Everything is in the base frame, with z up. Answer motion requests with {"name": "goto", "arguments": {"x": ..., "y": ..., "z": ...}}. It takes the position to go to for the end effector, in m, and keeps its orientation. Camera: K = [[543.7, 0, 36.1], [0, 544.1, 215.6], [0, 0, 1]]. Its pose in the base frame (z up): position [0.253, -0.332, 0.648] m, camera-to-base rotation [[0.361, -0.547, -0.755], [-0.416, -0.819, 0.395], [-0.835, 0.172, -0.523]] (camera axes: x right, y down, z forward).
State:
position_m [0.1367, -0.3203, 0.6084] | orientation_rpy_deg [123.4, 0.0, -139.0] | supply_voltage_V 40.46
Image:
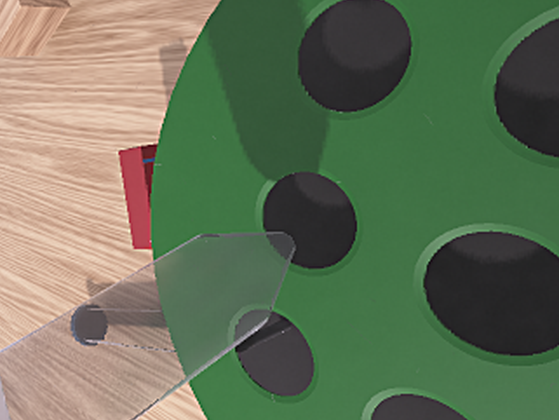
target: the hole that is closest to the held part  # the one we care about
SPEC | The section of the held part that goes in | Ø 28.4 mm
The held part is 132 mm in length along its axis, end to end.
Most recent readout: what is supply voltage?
40.46 V

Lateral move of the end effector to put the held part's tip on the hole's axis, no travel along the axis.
{"name": "goto", "arguments": {"x": 0.1382, "y": -0.3163, "z": 0.6084}}
